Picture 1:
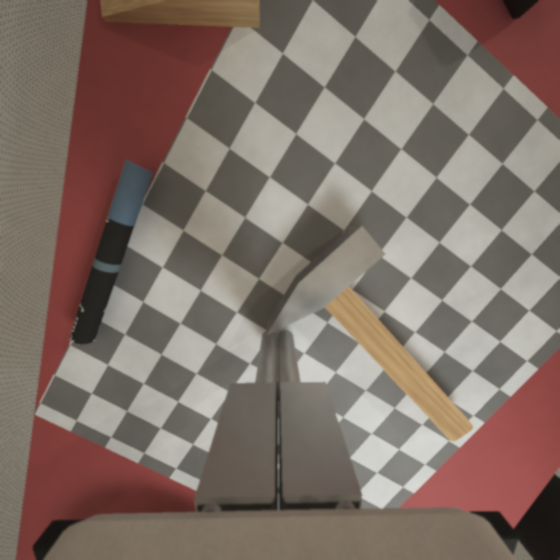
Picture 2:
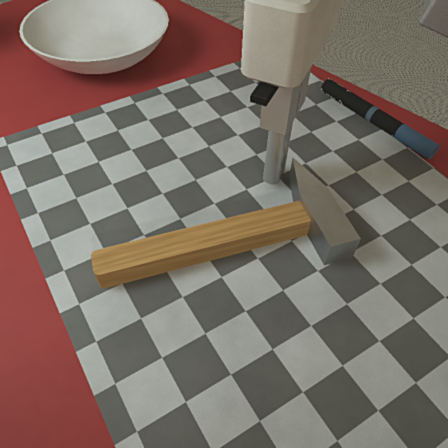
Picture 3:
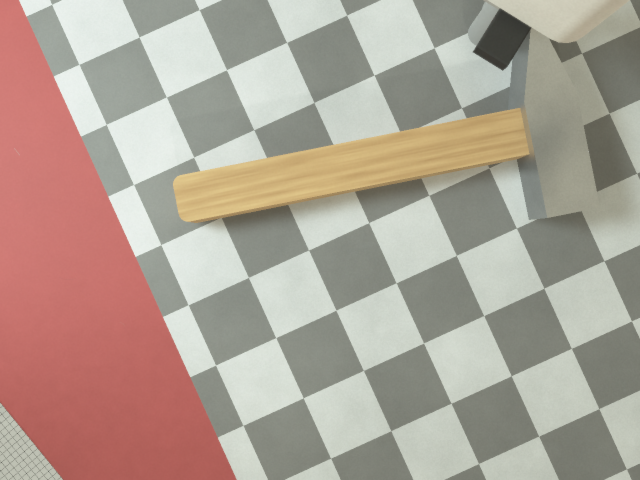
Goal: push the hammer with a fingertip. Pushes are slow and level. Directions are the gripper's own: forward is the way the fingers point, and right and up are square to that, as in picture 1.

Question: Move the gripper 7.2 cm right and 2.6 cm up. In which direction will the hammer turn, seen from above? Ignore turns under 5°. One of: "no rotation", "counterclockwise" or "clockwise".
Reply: counterclockwise
